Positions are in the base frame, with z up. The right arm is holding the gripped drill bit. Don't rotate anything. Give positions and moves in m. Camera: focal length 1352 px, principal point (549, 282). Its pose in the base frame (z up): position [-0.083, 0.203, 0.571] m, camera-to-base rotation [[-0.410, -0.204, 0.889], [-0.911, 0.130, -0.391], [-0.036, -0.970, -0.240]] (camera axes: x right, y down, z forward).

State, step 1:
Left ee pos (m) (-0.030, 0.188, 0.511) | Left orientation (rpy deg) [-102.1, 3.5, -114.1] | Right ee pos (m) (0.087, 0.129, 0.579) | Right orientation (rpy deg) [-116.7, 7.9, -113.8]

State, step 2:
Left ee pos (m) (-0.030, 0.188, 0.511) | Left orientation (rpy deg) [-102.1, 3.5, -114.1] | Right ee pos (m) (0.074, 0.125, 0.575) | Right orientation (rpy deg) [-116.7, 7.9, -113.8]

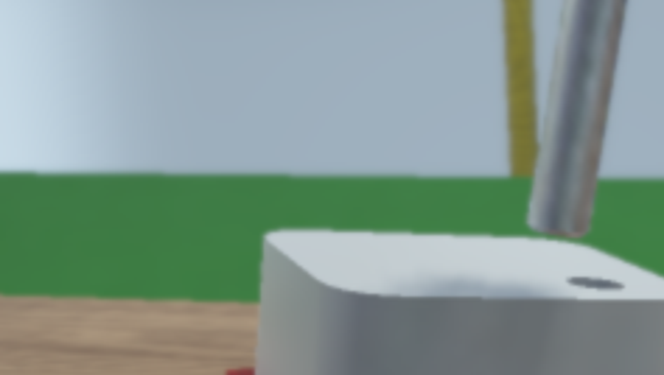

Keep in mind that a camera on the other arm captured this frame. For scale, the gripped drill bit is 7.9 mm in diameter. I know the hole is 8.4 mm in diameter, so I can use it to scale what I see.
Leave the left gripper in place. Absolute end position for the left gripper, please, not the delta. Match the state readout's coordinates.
(-0.030, 0.188, 0.511)
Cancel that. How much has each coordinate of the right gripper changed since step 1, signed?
(-0.013, -0.004, -0.004)
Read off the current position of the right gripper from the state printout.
(0.074, 0.125, 0.575)
